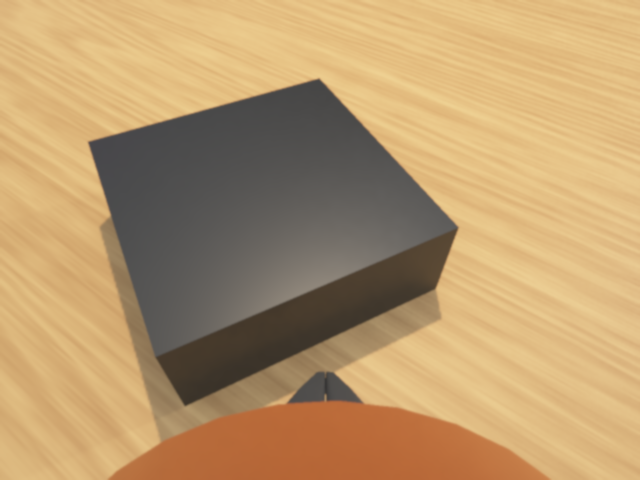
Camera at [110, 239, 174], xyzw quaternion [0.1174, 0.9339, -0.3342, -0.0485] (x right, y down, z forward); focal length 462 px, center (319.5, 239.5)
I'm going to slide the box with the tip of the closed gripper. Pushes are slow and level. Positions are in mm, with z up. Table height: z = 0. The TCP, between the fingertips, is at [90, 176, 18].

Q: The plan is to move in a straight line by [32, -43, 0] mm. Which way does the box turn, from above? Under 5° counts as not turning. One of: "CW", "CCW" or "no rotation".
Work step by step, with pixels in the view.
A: The push goes from [325, 376] to [220, 294].
In the view, it goes mostly left.
The center of mass is at [263, 215]. Projected to the push's height, it's at [263, 221].
The push's line passes below the center of mass.
Pushing left, below the center of mass, turns it clockwise.
Answer: CW

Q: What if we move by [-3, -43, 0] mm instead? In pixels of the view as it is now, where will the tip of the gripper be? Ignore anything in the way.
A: [305, 276]

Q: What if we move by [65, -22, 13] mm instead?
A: [124, 345]

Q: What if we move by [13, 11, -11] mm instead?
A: [298, 427]

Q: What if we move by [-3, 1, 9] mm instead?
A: [334, 366]
